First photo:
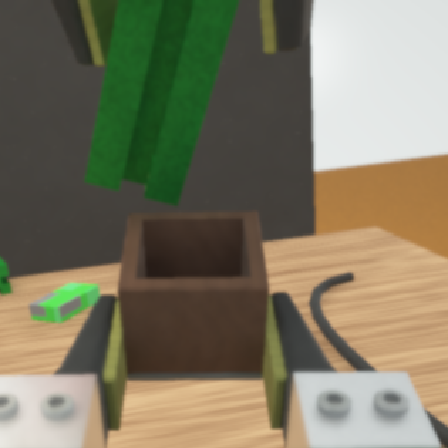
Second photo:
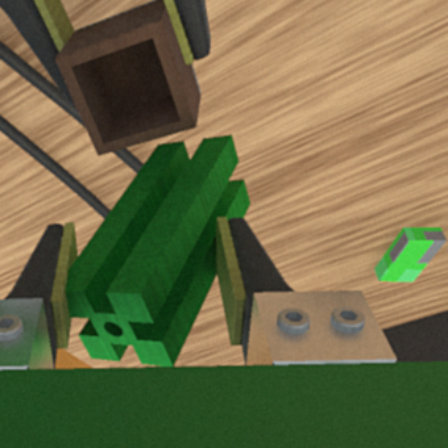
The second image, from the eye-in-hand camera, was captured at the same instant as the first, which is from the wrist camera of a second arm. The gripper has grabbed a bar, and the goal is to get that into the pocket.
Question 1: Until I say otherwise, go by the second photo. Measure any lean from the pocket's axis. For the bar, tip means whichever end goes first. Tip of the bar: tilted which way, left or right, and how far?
14° to the right
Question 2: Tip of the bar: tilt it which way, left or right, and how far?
14° to the left
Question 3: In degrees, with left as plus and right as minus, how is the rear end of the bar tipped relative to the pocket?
+14°
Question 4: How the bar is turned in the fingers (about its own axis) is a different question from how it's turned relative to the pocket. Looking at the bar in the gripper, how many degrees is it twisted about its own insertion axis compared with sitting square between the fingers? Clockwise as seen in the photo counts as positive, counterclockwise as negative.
-19°
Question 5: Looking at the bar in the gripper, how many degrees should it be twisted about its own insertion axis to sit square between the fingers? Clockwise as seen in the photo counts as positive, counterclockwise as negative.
19°
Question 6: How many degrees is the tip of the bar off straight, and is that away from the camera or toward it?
9°, toward the camera
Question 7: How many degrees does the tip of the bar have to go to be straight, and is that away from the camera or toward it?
9°, away from the camera
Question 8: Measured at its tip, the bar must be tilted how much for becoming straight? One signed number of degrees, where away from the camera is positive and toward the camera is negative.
+9°
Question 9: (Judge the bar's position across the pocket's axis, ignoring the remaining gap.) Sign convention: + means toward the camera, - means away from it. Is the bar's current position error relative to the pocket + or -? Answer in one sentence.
The error is -.
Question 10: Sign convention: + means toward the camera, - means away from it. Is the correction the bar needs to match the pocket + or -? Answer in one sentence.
The correction is +.
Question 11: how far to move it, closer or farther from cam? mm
closer, 14.9 mm
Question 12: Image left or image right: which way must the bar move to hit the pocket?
Image left
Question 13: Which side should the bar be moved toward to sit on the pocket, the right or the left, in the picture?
left
